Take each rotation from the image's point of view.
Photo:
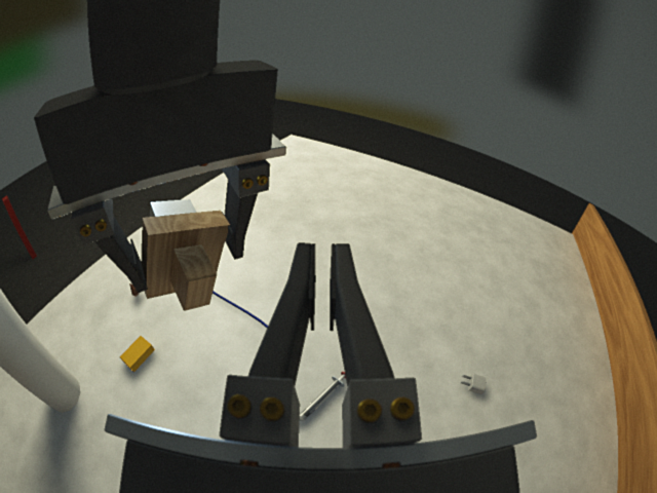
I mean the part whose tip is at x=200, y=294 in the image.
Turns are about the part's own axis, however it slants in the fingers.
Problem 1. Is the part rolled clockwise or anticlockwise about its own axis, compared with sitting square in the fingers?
Clockwise
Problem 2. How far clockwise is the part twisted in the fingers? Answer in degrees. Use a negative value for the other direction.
17
